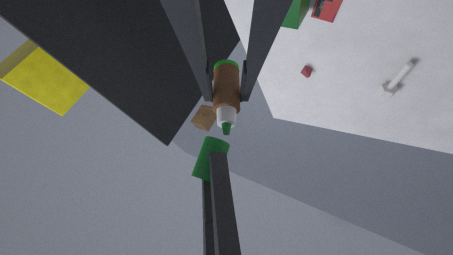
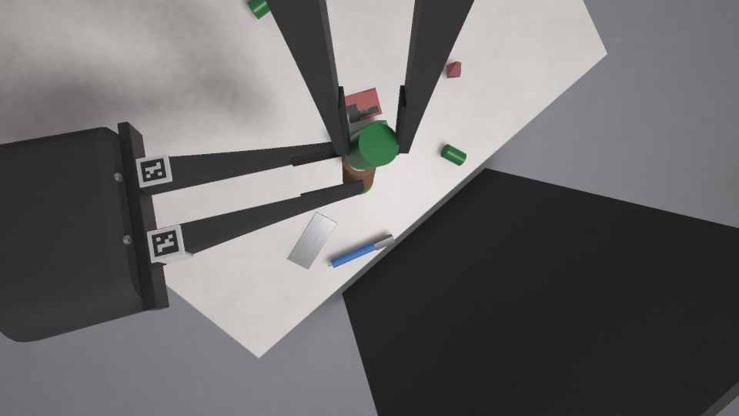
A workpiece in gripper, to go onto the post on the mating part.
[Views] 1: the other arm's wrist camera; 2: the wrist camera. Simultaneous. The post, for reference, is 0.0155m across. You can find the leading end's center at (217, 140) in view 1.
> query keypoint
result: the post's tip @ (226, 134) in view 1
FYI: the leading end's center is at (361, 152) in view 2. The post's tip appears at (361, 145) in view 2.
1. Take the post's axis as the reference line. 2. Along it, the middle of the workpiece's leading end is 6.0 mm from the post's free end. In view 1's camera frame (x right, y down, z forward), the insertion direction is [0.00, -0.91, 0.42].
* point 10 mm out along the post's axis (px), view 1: (226, 147)
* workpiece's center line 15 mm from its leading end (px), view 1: (210, 160)
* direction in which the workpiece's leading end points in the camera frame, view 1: [0.32, -0.91, 0.25]
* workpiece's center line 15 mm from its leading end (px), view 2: (370, 148)
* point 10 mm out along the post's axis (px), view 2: (361, 137)
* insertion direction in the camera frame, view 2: [-0.06, 0.23, 0.97]
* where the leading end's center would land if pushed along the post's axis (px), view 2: (361, 156)
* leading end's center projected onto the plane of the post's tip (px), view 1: (217, 133)
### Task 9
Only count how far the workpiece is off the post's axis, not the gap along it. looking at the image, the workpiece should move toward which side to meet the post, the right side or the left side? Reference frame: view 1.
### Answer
the right side
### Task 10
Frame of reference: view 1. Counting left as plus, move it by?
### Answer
-6.2 mm
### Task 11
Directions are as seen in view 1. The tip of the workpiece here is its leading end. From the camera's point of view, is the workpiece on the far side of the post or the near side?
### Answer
The near side
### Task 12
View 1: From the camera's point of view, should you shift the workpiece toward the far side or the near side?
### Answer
The far side
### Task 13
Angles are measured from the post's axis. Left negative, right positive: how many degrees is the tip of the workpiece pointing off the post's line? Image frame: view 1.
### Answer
18°
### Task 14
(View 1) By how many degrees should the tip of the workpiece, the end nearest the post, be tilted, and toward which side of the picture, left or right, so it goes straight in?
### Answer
18° to the left
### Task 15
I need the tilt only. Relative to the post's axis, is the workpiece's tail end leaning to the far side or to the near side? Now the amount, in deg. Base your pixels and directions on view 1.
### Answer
10° to the far side
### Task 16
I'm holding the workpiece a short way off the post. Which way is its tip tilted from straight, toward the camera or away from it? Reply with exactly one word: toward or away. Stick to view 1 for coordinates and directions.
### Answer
toward
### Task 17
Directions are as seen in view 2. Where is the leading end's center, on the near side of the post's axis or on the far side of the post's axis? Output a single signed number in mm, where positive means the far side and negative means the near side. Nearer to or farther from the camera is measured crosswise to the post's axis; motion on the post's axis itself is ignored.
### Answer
-6.4
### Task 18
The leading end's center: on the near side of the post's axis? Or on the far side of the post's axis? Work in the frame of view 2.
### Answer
near side
